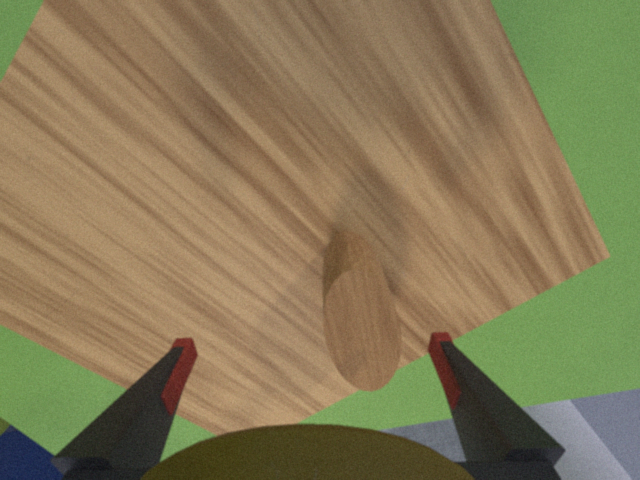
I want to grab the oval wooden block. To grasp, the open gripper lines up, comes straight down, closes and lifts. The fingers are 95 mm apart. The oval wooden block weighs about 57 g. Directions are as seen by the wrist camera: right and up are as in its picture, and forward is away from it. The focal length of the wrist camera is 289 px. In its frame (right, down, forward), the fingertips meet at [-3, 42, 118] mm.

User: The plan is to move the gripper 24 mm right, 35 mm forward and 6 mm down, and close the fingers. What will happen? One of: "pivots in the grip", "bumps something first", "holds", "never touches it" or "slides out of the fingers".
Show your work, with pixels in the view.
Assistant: Open fingertips: [269, 332] and [448, 328]
Their height above the table: 30 mm
Way in: clear.
The fingers overlap it by 7 mm from their tips.
Width at the pads: 38 mm
Once gripped, the pads press on it about 5° from head-on.
Weight: about 57 g
Center of mass: [358, 313], 2 mm horizontally from the middle of where it's gripped
The pads can hold that.
Answer: holds

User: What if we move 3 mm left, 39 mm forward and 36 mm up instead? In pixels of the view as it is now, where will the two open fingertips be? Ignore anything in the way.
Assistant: [220, 253] and [395, 249]

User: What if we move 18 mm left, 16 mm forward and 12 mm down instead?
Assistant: [173, 359] and [377, 355]

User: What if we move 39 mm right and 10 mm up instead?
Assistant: [291, 322] and [524, 317]

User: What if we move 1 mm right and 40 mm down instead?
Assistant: [198, 443] and [430, 439]

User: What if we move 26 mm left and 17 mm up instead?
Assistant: [133, 305] and [365, 300]

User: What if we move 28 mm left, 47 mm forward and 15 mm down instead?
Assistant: [181, 342] and [348, 339]

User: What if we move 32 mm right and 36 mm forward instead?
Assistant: [285, 321] and [464, 317]

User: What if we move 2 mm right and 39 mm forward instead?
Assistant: [231, 319] and [405, 316]
